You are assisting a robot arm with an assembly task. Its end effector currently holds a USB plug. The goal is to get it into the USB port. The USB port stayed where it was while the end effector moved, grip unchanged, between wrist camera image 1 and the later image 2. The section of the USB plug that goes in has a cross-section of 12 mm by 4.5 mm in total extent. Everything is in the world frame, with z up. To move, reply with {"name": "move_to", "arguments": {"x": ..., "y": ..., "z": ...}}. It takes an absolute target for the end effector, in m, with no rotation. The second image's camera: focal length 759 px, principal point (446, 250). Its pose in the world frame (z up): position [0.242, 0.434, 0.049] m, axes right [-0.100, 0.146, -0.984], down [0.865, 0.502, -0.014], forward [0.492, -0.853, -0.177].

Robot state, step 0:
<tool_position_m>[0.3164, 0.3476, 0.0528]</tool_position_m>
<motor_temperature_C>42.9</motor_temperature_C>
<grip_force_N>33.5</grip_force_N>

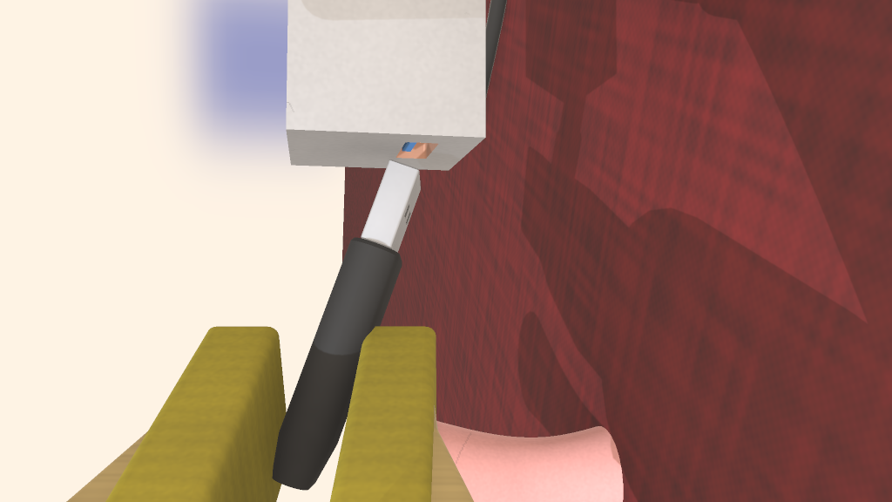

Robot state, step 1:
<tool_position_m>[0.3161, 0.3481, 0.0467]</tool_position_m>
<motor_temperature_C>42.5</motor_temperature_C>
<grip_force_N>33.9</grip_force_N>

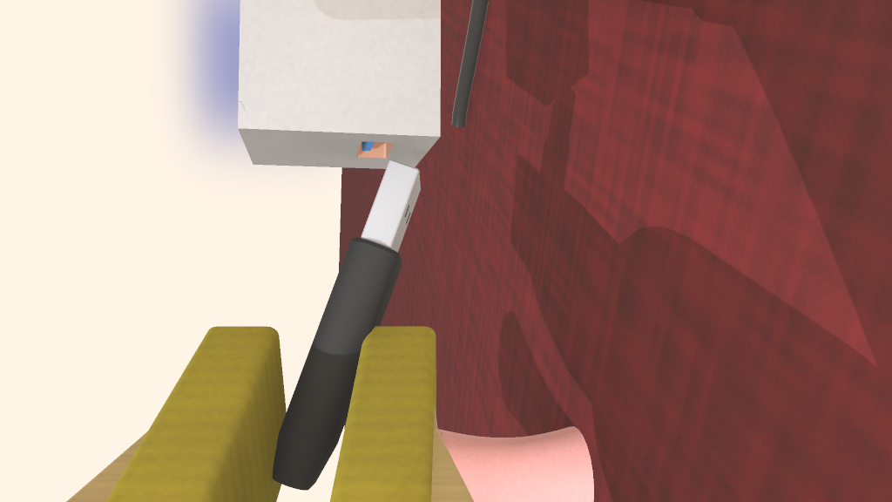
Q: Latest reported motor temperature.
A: 42.5 C

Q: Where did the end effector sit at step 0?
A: [0.3164, 0.3476, 0.0528]
